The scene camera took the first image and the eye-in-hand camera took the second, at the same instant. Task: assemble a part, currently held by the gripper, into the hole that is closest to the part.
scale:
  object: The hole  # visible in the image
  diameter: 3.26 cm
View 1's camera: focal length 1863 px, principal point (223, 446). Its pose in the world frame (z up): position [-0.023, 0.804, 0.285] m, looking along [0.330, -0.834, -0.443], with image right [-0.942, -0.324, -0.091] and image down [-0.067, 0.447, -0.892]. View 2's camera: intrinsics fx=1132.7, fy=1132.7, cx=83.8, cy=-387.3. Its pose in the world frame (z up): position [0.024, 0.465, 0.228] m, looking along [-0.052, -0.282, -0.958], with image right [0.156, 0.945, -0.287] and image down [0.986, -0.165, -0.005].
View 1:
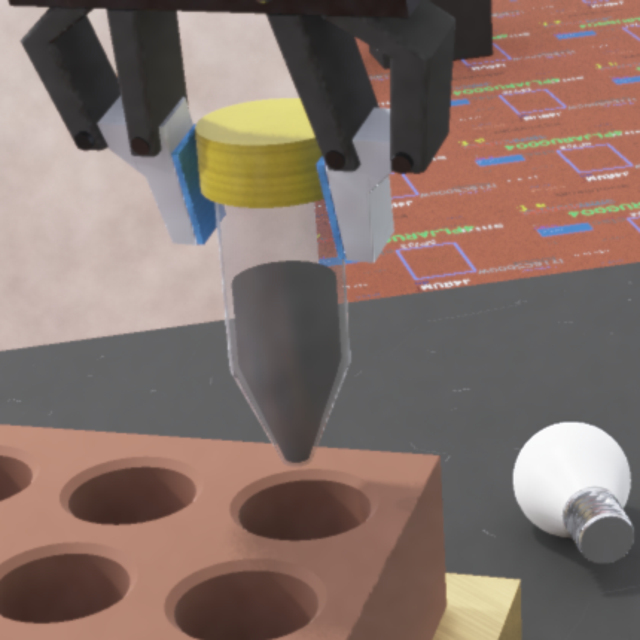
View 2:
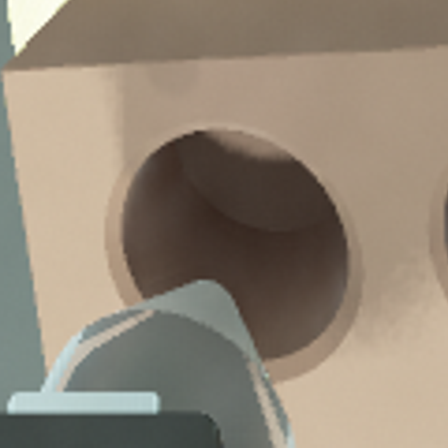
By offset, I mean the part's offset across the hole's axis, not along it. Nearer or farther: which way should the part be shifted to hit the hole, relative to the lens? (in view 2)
Nearer
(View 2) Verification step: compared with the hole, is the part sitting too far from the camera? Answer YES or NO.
YES
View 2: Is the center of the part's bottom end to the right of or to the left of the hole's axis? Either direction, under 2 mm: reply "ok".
ok
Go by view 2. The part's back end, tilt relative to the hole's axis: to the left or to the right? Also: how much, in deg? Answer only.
0 degrees
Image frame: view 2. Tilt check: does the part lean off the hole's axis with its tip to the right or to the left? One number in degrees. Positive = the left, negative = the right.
0
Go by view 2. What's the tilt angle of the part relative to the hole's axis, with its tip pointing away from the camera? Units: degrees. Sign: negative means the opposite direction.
0
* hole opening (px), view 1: (304, 503)
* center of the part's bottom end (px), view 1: (297, 460)
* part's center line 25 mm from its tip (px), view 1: (290, 366)
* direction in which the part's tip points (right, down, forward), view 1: [0.08, 0.89, 0.45]
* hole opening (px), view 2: (229, 252)
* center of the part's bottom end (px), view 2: (208, 307)
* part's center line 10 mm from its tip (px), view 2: (193, 354)
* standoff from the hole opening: 11 mm
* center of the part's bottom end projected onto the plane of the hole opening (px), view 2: (223, 261)
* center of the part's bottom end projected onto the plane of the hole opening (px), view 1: (300, 501)
